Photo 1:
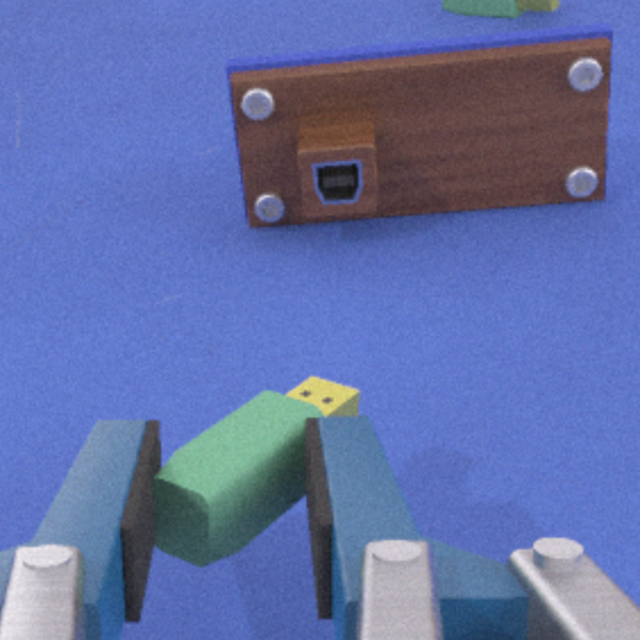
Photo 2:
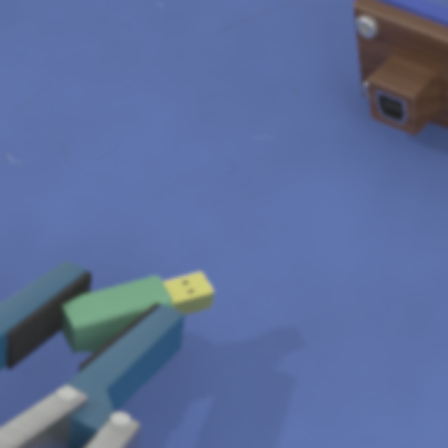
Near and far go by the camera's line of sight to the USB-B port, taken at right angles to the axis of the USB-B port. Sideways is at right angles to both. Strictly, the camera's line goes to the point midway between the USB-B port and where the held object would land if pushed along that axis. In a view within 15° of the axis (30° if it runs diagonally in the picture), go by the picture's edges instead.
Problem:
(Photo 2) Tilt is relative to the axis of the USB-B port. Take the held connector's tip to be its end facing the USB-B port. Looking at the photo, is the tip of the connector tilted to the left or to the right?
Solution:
To the right.
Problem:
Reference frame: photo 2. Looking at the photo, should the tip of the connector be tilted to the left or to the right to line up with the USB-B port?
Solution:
To the left.
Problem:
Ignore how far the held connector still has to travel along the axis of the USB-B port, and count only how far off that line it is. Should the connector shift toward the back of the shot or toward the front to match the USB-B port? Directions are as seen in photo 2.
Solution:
Toward the back
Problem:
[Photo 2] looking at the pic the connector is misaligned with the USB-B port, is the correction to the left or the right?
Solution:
to the right
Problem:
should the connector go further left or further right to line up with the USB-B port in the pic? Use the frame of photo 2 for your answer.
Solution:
further right
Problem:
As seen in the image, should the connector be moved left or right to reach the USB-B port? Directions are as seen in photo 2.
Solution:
Right
